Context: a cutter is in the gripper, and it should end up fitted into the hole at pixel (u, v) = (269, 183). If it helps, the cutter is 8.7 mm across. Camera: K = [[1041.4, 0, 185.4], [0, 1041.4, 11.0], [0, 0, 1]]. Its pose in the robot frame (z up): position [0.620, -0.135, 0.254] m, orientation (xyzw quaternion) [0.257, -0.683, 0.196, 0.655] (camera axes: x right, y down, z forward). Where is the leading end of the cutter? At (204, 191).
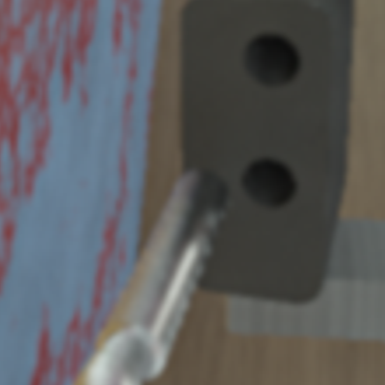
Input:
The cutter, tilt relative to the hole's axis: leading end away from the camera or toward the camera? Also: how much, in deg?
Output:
1 degree away
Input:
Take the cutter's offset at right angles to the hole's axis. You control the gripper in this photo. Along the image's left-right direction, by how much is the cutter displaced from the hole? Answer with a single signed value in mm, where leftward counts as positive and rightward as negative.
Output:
+9.1 mm
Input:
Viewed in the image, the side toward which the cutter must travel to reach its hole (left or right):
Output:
Right
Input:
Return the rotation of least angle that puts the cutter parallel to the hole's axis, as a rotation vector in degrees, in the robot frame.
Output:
[0, 0, 0]
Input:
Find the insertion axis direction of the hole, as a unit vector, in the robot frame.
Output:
[-0.53, -0.83, 0.16]
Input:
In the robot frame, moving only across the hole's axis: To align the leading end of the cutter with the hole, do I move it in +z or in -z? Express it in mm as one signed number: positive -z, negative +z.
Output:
-9.6
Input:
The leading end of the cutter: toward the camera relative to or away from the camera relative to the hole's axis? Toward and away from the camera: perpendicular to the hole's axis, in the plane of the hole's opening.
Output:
away
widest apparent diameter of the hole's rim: 57 px
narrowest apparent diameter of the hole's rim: 49 px
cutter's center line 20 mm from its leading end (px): (173, 257)
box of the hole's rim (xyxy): [241, 158, 296, 208]
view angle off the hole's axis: 30 degrees
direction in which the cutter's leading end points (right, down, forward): [0.24, -0.32, 0.92]
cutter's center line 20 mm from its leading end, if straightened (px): (172, 257)
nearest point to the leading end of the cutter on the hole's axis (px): (264, 196)
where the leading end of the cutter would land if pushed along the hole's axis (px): (210, 178)
